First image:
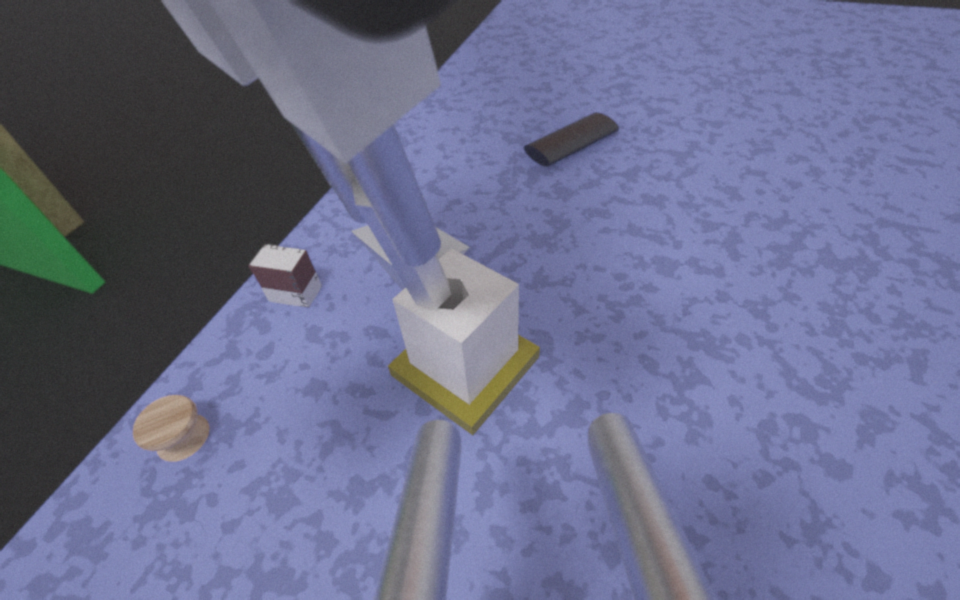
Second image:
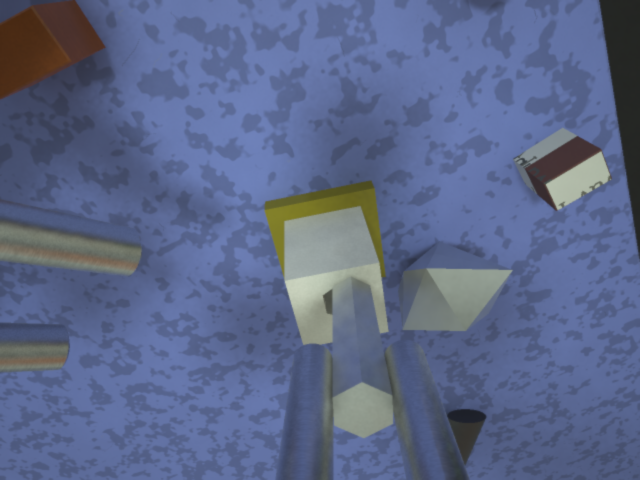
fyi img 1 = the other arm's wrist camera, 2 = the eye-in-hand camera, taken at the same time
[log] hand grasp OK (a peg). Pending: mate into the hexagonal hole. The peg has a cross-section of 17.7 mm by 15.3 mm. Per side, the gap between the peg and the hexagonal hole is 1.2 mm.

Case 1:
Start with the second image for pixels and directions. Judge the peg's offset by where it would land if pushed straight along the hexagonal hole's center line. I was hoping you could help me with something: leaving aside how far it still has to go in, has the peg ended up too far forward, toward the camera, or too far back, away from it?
forward
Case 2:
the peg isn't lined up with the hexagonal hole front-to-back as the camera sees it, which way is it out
forward, toward the camera
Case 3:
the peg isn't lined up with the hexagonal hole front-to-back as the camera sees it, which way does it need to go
back, away from the camera
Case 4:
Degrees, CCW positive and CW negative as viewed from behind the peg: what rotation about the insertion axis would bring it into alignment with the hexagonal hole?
7°
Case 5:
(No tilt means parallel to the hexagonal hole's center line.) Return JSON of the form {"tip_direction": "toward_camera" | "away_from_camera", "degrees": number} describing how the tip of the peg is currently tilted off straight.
{"tip_direction": "away_from_camera", "degrees": 14}
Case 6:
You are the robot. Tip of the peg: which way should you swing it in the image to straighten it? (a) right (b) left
b
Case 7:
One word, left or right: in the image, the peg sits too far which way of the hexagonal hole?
right
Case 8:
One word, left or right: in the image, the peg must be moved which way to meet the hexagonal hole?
left
